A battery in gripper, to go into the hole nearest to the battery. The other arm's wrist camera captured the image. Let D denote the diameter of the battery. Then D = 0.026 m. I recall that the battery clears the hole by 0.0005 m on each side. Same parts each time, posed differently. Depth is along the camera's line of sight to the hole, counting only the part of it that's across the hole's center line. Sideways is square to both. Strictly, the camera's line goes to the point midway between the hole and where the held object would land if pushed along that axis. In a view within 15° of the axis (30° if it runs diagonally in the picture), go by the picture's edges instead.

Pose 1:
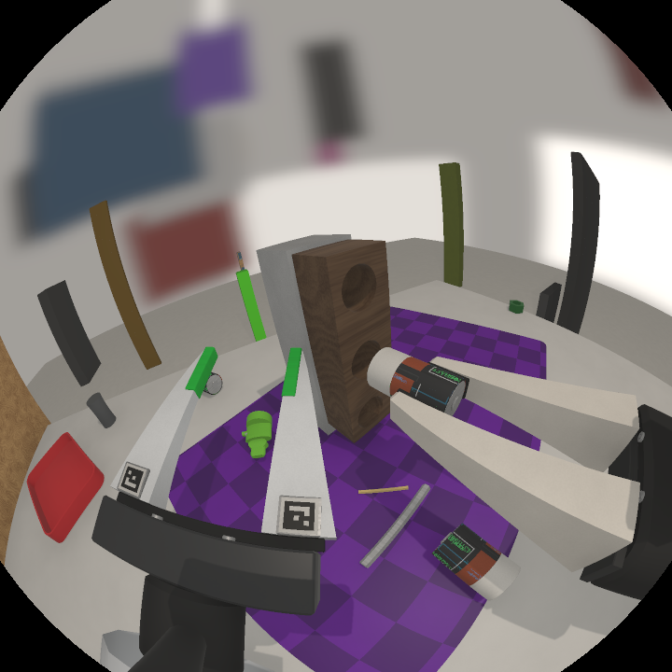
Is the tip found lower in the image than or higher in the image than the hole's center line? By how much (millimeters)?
0.0 mm

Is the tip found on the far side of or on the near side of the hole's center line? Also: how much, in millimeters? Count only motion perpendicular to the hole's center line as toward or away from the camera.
0.0 mm

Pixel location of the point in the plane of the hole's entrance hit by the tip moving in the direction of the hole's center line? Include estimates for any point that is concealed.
[367, 360]

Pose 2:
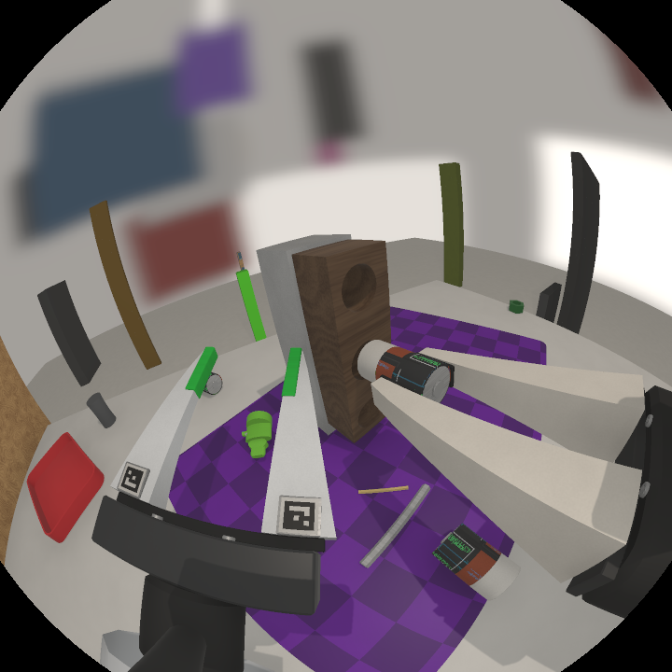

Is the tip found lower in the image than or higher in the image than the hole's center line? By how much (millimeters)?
Higher, 2.2 mm

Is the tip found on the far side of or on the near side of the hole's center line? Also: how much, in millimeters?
Far side, 2.4 mm

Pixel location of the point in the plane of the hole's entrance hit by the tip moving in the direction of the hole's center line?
[370, 358]

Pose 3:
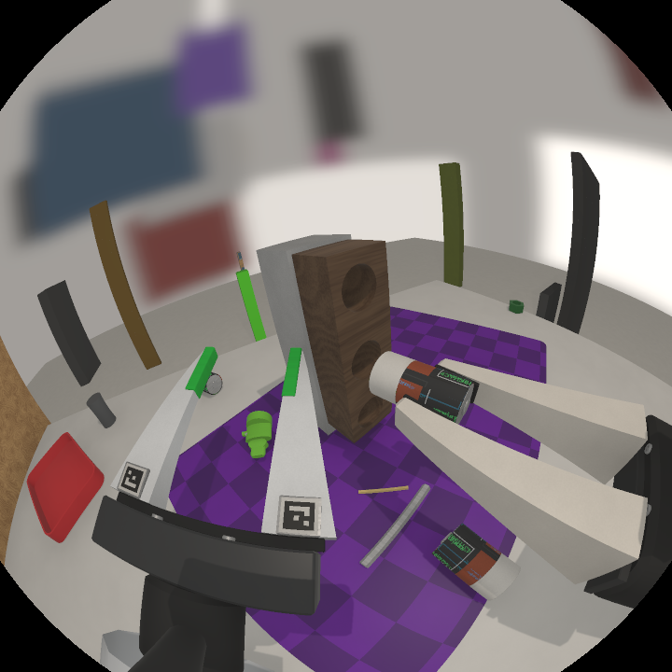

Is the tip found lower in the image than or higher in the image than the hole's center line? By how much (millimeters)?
Lower, 2.6 mm

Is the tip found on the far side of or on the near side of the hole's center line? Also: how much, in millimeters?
Near side, 6.9 mm

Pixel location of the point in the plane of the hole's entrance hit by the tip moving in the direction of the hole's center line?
[359, 361]

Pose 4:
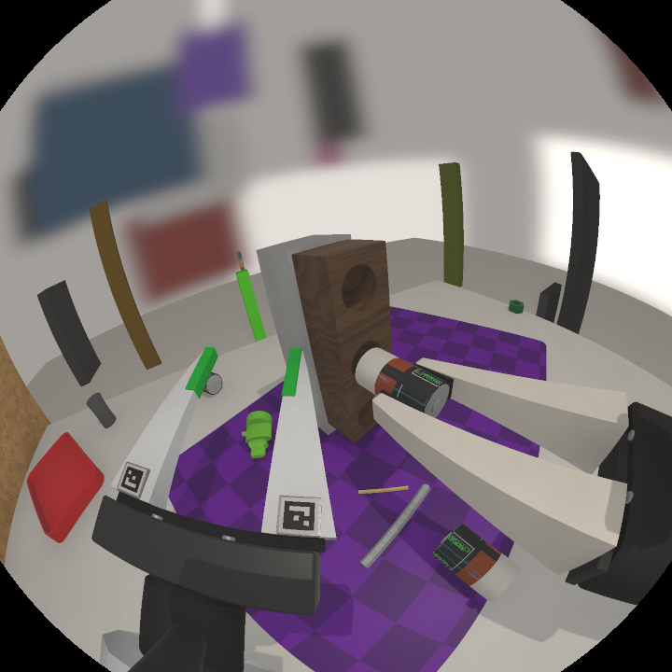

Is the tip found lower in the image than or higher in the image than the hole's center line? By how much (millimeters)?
Lower, 2.7 mm

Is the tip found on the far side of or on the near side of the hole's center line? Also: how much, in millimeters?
Far side, 1.1 mm

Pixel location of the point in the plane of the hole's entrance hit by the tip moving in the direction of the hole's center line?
[366, 364]

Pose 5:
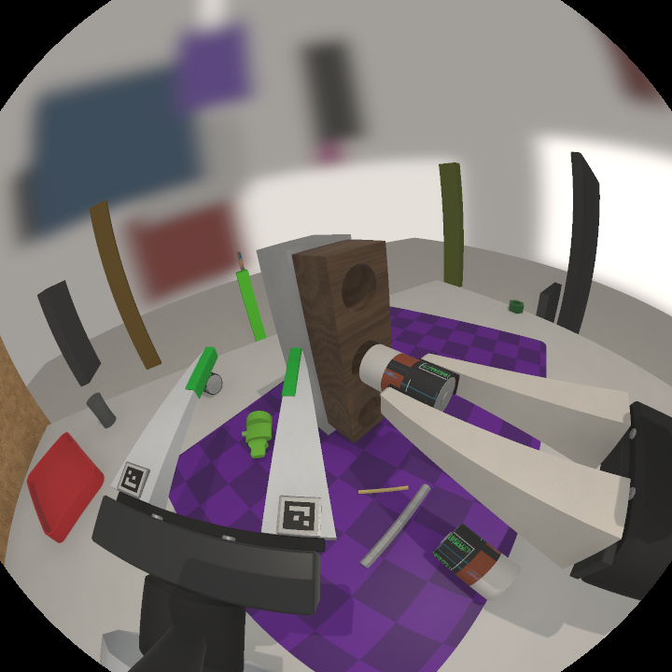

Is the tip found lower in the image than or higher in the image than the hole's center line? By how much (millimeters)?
Lower, 0.2 mm

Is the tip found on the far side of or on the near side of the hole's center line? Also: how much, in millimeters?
Near side, 0.1 mm

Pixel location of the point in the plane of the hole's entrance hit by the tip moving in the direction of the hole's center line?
[366, 360]
